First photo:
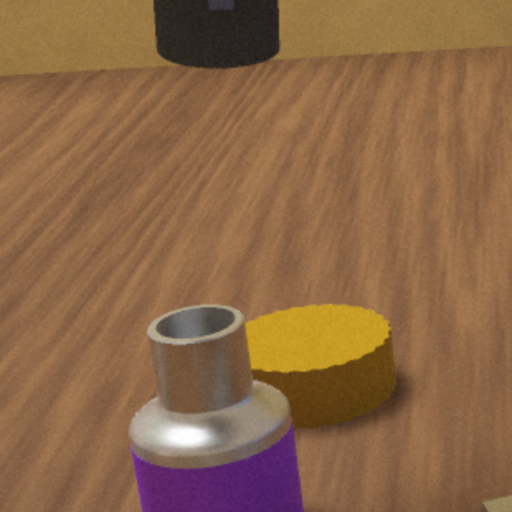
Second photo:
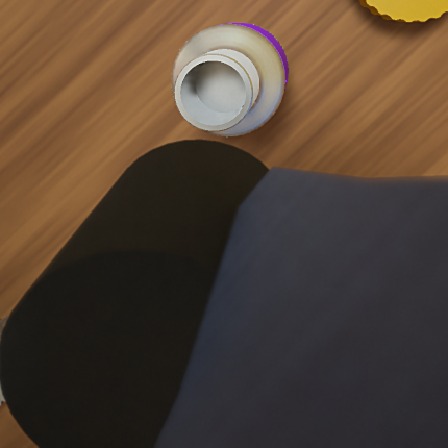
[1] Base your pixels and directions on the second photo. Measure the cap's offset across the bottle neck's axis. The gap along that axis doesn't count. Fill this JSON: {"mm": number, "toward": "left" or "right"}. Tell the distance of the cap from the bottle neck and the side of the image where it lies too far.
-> {"mm": 11.4, "toward": "right"}

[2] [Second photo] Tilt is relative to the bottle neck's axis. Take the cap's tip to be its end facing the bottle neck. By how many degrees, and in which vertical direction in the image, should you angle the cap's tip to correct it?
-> 8° down

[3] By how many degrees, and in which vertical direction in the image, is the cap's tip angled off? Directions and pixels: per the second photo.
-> 8° up

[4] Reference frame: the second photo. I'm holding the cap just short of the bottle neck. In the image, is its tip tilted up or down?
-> Up

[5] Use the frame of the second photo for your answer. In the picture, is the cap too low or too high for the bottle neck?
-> It's too low in the picture.

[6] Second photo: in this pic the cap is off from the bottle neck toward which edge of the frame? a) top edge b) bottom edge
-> b

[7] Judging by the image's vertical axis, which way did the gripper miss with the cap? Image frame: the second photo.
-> Down
